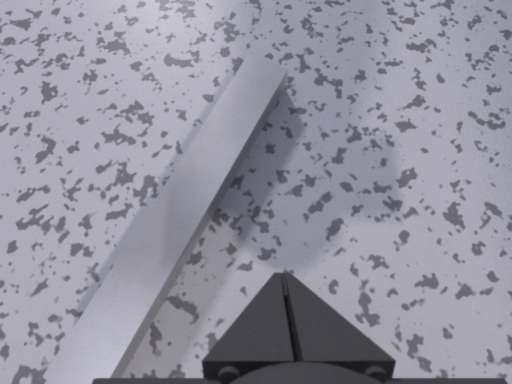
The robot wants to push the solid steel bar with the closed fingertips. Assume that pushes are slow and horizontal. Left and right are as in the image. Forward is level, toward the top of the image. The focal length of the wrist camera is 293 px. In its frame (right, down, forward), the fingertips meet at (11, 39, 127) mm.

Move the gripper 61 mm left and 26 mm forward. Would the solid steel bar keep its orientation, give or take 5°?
No

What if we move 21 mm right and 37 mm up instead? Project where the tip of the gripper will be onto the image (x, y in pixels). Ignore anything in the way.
(356, 282)
